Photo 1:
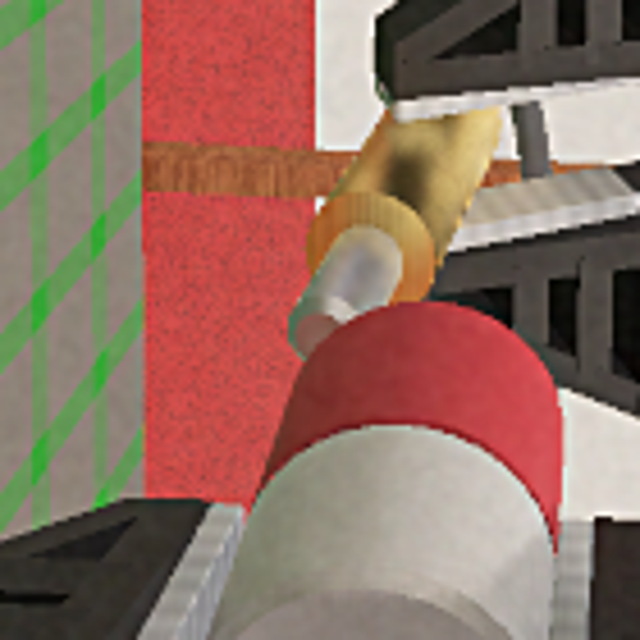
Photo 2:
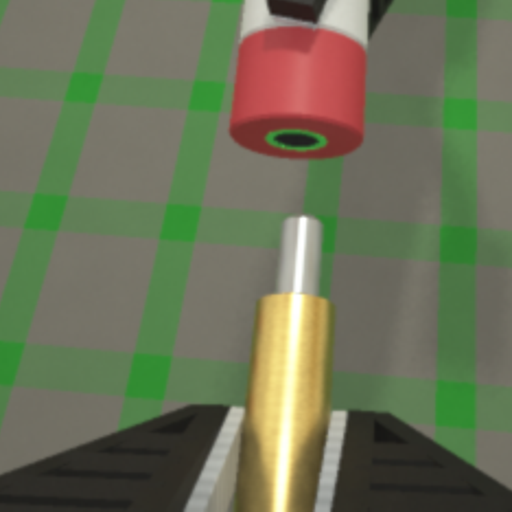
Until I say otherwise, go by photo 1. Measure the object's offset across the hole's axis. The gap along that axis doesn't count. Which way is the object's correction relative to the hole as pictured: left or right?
Right
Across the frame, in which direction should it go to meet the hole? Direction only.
right
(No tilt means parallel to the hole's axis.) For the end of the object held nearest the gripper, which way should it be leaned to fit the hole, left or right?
left
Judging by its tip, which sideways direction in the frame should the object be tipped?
Right
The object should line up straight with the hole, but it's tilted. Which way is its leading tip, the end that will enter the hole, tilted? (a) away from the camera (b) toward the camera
a
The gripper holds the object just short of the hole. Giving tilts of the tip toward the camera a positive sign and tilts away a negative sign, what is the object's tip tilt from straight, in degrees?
-2°
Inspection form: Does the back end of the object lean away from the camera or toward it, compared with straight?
The back end leans 2° toward the camera.
